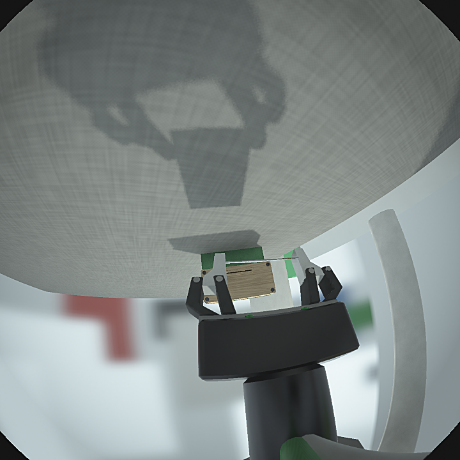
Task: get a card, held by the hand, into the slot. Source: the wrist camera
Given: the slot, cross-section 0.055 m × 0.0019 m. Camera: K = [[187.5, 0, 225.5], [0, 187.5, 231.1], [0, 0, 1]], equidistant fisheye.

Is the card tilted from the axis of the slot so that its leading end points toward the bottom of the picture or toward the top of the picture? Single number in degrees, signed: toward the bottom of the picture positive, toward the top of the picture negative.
-13

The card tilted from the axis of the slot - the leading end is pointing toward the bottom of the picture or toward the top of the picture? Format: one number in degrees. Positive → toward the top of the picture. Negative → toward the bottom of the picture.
13

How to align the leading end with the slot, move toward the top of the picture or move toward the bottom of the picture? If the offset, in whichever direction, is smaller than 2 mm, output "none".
Up

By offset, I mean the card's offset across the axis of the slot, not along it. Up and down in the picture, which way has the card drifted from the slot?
Down

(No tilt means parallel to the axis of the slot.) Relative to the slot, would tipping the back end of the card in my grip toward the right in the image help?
No

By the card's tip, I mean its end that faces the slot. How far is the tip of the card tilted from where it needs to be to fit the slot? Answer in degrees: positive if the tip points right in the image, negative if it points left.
-7°

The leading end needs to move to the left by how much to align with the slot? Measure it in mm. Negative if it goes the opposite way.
0.4

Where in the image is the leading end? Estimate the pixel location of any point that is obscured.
[240, 262]

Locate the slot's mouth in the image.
[235, 272]

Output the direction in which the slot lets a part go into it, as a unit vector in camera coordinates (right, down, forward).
[-0.02, 0.40, 0.92]

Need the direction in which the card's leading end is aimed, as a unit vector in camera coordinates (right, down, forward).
[-0.14, 0.18, 0.97]

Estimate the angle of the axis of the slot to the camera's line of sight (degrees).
12°

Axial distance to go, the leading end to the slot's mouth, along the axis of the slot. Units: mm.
Unclear when looking along the axis: roughly 75 to 106 mm. A look from the side would settle it.

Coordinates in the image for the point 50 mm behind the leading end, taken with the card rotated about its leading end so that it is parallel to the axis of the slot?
[245, 248]

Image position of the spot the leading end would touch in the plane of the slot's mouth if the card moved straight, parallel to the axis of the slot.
[235, 275]

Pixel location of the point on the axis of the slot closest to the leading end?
[239, 257]
